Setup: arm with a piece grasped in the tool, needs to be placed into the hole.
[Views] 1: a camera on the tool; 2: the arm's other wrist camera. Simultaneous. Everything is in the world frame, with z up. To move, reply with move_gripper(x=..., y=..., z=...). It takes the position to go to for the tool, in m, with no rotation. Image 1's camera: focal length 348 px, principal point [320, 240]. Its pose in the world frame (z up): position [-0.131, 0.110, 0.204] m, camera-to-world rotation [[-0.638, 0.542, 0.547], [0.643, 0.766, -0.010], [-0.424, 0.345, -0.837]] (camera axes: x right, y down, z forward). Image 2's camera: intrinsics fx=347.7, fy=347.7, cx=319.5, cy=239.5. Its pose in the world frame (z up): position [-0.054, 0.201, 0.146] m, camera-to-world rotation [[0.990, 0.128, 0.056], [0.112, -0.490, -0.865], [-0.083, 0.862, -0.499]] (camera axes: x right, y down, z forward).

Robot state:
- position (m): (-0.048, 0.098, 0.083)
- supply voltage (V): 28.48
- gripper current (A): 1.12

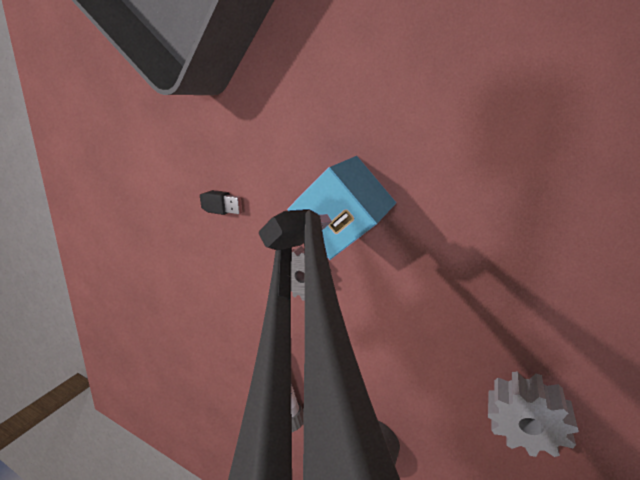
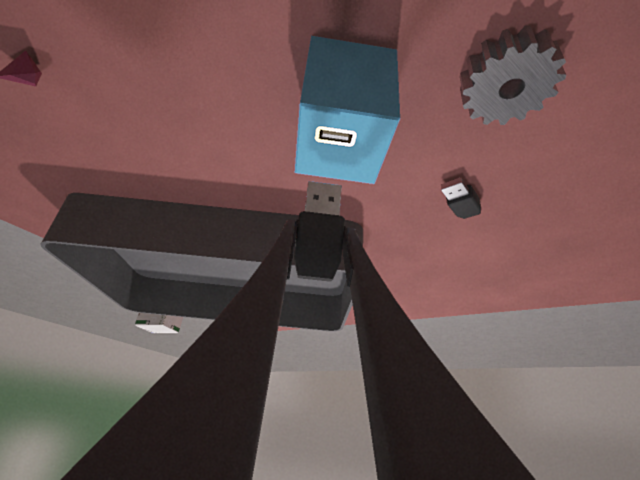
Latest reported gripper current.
1.12 A
